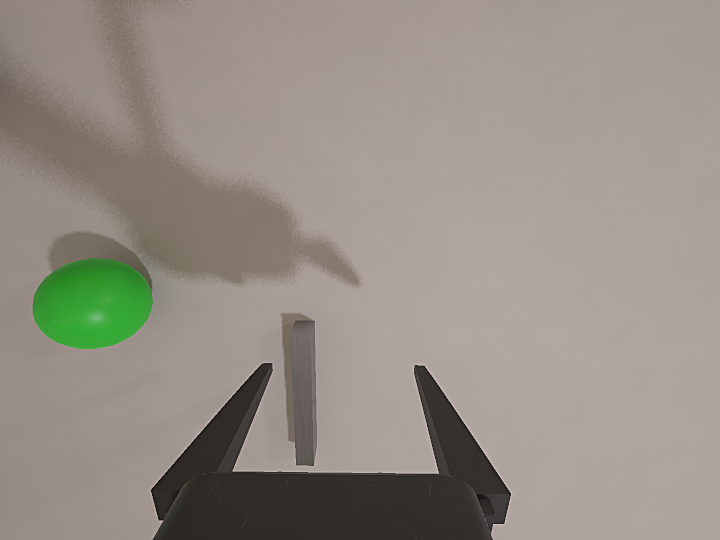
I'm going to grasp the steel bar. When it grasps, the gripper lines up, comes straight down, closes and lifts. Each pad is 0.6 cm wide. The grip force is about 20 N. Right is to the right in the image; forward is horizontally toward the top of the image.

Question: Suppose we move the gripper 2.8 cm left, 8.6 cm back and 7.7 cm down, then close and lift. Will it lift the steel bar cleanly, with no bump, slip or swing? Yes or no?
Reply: Yes

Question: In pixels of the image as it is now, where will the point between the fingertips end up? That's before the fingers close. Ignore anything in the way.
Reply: (320, 394)
